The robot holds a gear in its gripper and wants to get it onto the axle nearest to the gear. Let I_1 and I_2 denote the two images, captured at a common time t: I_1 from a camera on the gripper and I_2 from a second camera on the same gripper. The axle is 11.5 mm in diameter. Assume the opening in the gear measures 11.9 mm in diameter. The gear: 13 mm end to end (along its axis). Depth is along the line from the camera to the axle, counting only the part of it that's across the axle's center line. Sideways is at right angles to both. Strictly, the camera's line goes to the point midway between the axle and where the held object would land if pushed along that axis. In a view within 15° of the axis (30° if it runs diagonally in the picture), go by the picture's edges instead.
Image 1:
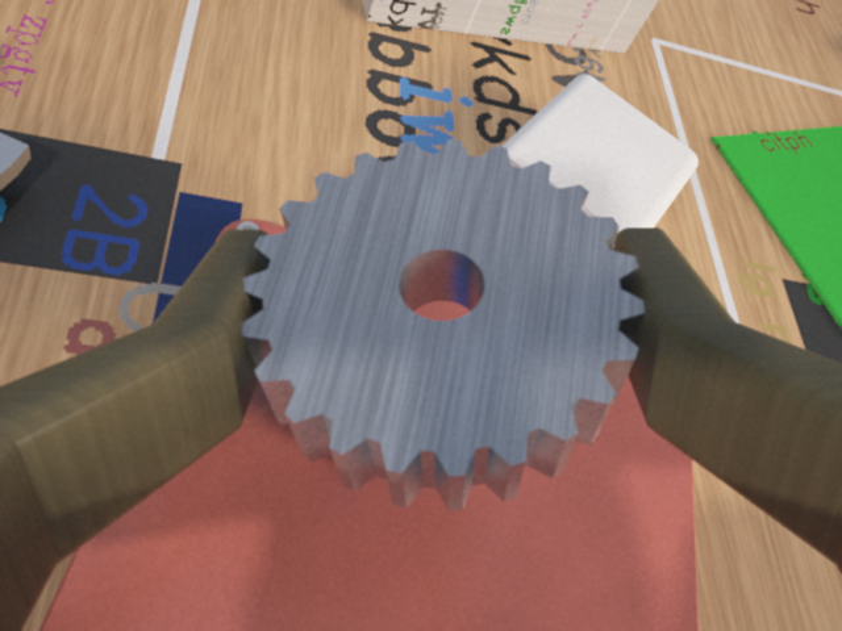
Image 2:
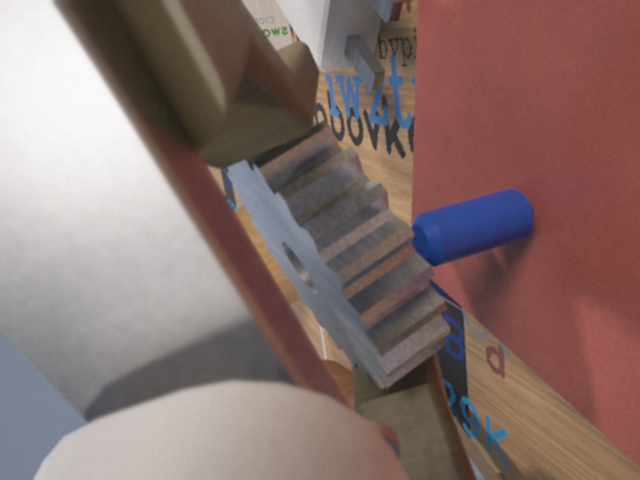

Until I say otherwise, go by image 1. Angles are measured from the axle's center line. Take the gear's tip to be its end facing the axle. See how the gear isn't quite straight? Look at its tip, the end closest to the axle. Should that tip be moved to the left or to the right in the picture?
Left

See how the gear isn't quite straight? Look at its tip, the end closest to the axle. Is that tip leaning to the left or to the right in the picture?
Right
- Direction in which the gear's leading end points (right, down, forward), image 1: [0.01, 0.53, 0.85]
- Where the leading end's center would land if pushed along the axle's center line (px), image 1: [418, 370]
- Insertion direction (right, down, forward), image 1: [-0.31, 0.51, 0.80]
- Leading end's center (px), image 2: [355, 230]
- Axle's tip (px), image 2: [419, 242]
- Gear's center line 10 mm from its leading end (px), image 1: [441, 297]
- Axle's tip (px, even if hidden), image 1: [388, 381]
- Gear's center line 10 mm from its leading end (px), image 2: [314, 258]
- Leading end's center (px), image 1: [442, 333]

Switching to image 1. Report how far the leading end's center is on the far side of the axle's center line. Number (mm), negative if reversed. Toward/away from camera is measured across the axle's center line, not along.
4.8

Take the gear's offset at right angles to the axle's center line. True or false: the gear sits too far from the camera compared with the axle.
True
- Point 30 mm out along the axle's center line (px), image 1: [447, 279]
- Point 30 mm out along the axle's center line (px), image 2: [281, 283]

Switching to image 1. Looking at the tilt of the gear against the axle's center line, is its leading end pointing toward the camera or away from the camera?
Away

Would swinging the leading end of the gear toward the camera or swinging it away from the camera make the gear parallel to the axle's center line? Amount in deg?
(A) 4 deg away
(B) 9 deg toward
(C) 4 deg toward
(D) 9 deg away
B
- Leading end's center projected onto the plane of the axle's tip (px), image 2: [410, 215]

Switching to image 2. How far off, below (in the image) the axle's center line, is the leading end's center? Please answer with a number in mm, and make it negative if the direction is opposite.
-5.8

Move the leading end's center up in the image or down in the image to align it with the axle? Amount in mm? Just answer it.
Down, 5.8 mm
